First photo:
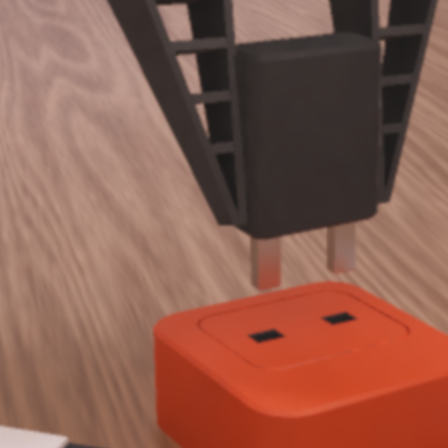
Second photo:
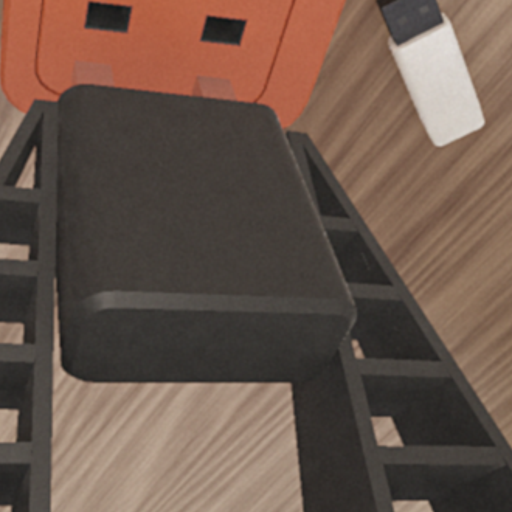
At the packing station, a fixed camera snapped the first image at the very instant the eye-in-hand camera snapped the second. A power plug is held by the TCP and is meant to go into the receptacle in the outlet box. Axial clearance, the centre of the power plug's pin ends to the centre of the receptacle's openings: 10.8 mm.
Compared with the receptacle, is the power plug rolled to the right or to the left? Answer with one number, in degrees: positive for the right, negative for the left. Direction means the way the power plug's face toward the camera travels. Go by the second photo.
2
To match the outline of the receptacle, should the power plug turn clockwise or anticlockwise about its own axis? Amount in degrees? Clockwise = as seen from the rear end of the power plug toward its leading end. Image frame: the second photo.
anticlockwise, 2°
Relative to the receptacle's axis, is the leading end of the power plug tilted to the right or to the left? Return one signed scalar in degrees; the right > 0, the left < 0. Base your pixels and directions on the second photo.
-1
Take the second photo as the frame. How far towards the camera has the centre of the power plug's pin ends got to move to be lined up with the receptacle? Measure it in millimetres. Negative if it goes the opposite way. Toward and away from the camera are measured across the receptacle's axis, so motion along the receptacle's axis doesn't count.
3.5
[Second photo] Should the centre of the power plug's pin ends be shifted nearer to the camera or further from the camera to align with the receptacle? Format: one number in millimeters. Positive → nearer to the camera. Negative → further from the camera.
3.5
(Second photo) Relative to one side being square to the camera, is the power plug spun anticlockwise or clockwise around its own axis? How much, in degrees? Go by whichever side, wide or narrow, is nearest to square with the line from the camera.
clockwise, 24°
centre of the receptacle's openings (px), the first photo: (303, 326)
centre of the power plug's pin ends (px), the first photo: (304, 278)
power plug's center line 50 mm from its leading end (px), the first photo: (303, 80)
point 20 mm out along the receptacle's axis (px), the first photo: (305, 252)
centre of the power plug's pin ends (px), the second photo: (151, 77)
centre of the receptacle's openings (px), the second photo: (166, 24)
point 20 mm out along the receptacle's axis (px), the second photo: (181, 85)
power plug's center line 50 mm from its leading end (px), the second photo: (201, 294)
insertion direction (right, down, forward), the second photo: [-0.16, -0.64, 0.75]
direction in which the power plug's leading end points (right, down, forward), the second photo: [-0.18, -0.64, 0.74]
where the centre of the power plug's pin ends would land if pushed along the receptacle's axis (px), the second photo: (145, 45)
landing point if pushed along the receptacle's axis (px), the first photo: (303, 317)
